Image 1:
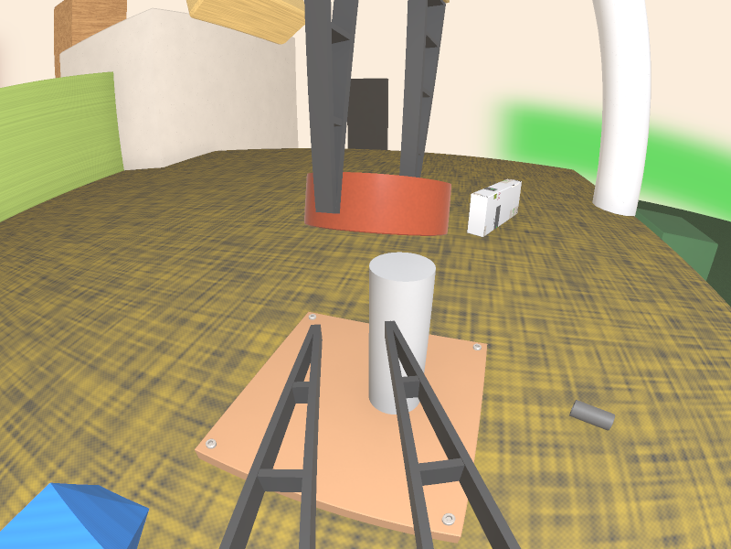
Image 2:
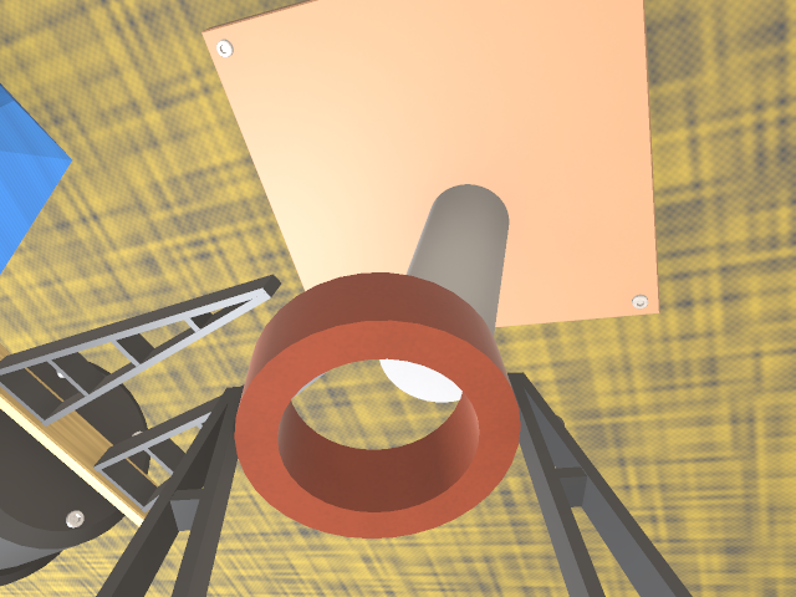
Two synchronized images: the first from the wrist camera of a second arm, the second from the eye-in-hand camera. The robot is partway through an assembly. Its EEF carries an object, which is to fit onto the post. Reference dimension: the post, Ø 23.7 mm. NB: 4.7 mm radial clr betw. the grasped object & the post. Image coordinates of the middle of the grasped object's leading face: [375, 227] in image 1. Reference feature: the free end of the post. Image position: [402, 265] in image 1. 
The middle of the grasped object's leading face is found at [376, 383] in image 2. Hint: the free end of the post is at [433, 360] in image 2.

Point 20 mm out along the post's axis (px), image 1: [404, 211]
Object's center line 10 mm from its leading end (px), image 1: [378, 196]
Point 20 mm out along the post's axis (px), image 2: [415, 429]
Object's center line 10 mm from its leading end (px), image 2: [378, 418]
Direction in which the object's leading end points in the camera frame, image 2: [-0.06, -0.49, 0.87]
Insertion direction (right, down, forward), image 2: [0.21, -0.56, 0.81]
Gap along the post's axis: 15.7 mm
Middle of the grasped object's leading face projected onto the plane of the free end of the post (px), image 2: [394, 332]
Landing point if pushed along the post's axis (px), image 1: [375, 270]

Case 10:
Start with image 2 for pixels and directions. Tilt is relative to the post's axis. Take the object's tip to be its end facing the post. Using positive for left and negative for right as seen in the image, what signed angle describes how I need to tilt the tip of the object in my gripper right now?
-14°

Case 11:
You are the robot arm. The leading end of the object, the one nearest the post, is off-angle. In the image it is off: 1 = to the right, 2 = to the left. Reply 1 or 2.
2

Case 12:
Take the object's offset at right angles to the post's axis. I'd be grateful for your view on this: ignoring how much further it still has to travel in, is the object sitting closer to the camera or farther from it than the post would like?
closer

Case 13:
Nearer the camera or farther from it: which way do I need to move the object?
Farther from it.

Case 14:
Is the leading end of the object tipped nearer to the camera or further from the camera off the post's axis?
Further

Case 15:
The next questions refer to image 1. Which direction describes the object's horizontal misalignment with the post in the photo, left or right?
Left

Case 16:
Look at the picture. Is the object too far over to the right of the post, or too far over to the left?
left
